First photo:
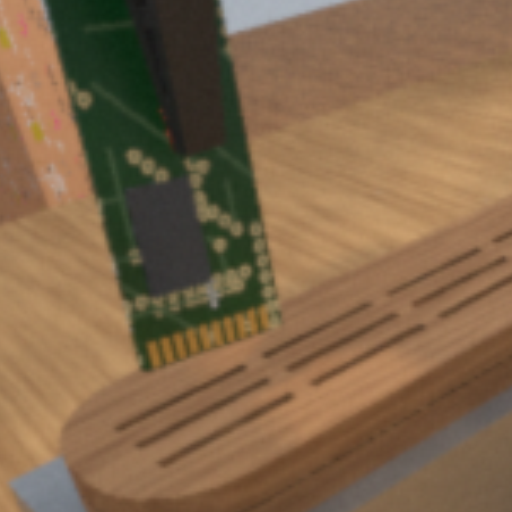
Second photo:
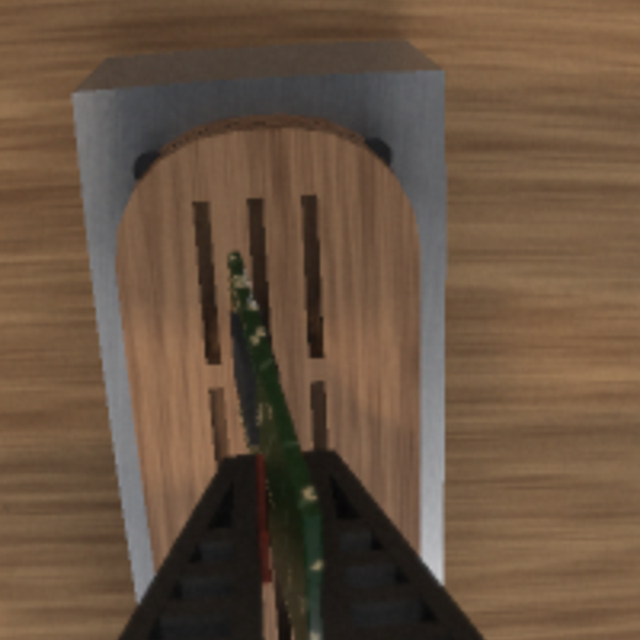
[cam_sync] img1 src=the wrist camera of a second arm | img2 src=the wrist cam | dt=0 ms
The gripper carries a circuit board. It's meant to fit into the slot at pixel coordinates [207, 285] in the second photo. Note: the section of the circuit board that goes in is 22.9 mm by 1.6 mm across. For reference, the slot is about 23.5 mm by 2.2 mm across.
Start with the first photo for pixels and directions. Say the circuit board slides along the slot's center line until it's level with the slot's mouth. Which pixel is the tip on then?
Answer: (232, 409)

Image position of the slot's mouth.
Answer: (229, 428)

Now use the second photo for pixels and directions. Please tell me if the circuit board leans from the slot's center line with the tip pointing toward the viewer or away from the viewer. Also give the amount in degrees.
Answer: toward, 5.7°

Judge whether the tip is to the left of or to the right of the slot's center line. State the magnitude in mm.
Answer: right, 4.5 mm

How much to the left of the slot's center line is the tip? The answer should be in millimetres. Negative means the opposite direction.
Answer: -4.5

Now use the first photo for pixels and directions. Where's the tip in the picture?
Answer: (214, 347)

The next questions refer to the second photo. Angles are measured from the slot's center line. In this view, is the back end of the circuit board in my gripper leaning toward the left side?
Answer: No

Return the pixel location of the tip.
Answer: (238, 333)

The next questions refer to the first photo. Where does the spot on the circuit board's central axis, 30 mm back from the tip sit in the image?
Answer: (167, 136)

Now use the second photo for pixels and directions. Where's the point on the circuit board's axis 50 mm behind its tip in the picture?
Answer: (306, 585)

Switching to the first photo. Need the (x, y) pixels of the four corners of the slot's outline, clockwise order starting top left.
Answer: (155, 462), (289, 392), (297, 396), (162, 468)

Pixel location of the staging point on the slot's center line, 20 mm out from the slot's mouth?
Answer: (193, 308)

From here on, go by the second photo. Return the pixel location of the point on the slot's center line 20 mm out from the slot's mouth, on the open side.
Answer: (201, 338)

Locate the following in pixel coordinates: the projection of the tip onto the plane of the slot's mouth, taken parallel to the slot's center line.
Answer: (239, 304)

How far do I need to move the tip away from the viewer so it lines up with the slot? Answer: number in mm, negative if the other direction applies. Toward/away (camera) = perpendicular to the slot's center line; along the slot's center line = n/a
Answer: -2.6

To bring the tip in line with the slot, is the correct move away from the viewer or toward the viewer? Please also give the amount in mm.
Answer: toward, 2.6 mm

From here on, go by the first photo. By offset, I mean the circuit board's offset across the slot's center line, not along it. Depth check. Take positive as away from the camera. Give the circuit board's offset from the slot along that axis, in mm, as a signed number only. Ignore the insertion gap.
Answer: +5.0

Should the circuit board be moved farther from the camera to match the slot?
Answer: No
